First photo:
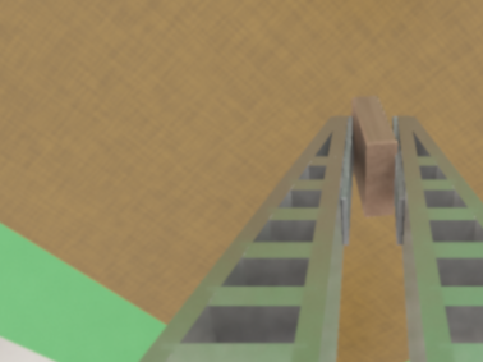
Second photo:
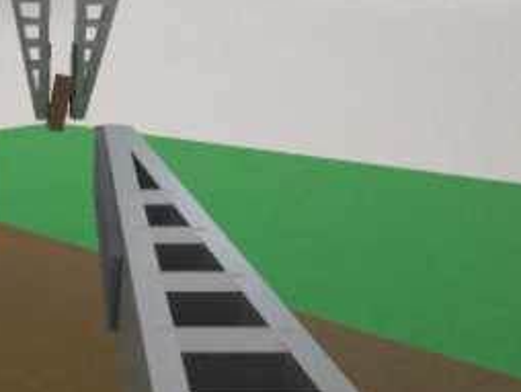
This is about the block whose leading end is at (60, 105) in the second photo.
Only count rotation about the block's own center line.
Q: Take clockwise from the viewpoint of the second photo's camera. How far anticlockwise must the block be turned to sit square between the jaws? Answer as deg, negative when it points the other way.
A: 10
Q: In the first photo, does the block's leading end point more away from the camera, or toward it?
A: away
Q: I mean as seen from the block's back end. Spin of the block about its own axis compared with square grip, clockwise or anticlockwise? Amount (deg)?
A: 10° anticlockwise
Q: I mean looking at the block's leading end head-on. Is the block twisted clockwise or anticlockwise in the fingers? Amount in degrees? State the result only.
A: 10° clockwise
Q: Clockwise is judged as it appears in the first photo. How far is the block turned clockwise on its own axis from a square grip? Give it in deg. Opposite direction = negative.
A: -10
